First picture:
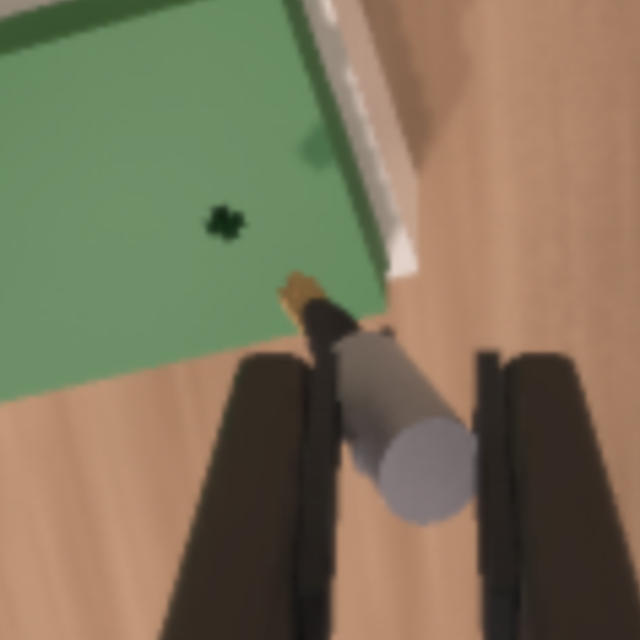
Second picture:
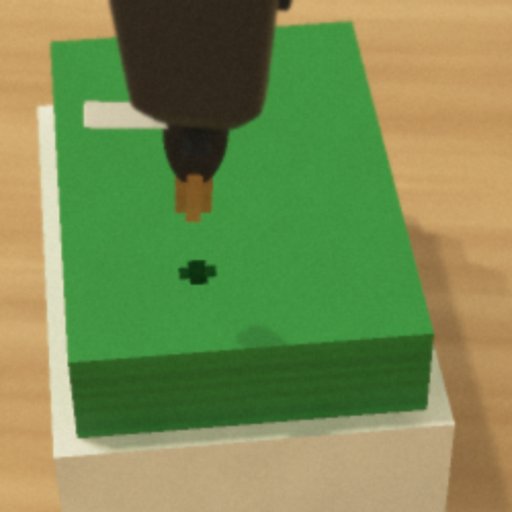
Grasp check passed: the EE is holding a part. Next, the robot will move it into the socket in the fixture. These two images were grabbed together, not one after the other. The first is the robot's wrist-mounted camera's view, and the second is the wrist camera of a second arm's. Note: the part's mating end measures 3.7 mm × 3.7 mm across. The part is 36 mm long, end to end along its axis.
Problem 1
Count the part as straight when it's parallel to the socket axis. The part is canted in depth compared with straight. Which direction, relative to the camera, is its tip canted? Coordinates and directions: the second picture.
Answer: Away from the camera

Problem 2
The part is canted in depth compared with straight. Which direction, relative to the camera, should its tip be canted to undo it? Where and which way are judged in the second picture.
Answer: Toward the camera

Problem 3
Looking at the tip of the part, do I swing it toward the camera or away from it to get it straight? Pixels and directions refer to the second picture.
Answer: Toward

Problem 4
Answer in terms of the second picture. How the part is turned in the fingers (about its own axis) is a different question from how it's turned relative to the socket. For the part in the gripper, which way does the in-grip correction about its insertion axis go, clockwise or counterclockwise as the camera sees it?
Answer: clockwise

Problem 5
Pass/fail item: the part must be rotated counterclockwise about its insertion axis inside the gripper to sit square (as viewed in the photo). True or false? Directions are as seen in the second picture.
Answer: False

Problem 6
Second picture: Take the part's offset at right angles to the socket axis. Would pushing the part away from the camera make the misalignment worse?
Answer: No

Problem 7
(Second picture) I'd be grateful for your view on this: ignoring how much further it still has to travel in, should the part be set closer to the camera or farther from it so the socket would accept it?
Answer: farther

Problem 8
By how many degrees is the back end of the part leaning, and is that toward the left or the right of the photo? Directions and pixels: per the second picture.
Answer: 3°, toward the right.

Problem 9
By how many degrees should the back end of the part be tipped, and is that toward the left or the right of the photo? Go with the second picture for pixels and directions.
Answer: 3°, toward the left.

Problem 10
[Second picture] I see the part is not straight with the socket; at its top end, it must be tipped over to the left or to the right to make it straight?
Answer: It must be tipped to the left.
